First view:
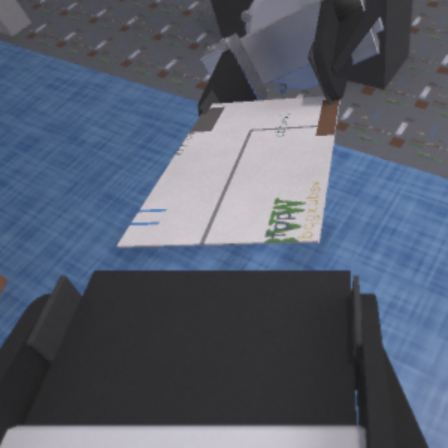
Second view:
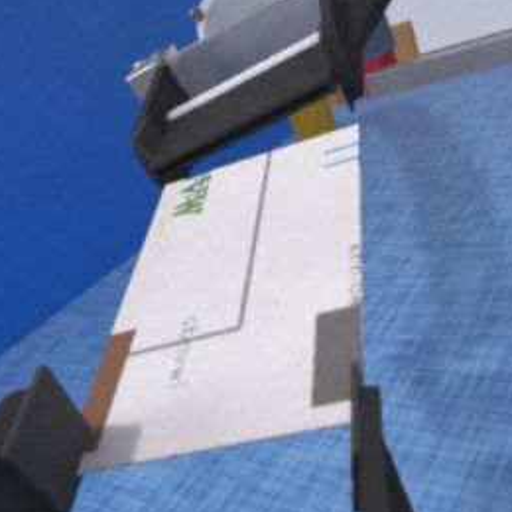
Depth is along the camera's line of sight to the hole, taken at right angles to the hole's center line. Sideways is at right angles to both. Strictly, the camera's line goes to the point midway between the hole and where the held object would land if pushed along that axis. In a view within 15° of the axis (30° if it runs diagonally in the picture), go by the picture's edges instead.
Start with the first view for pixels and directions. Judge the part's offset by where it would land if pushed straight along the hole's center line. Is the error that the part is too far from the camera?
Yes
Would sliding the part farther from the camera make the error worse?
Yes
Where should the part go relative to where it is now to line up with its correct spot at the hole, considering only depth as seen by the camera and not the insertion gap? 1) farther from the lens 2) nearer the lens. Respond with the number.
2
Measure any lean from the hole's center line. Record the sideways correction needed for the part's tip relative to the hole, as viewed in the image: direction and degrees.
Right, 6°
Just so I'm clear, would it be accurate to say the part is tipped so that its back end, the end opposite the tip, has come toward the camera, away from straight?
No
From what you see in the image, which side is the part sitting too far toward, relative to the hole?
The left
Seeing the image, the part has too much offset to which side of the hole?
The left
